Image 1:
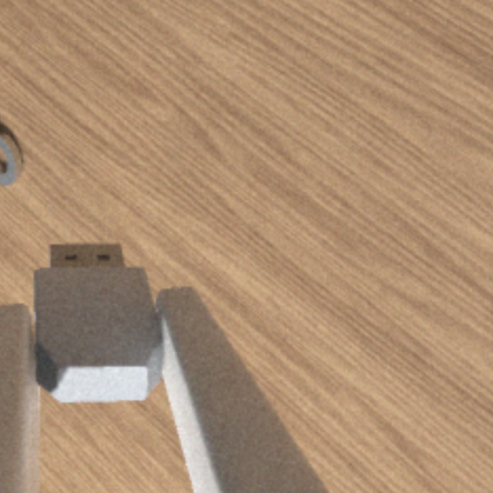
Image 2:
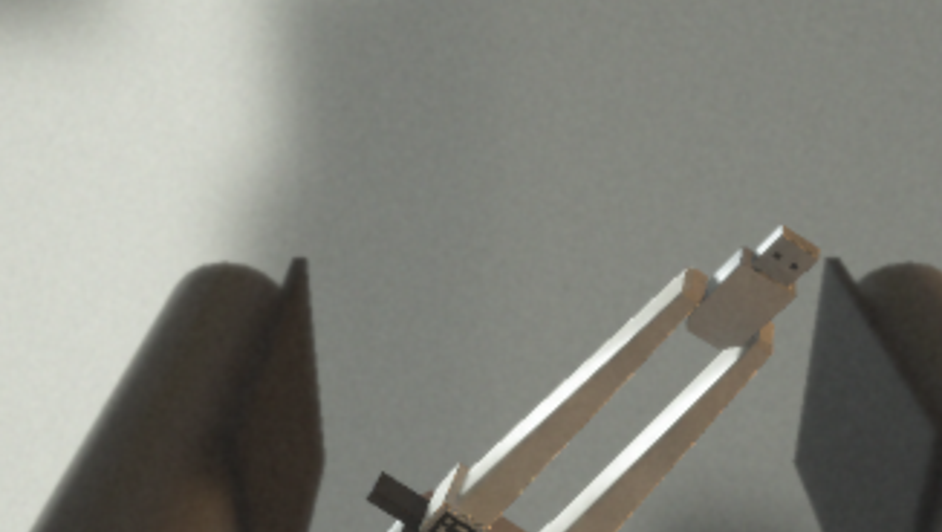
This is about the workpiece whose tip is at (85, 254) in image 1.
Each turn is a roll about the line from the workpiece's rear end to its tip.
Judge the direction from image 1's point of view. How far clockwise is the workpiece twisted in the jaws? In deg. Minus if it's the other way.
5
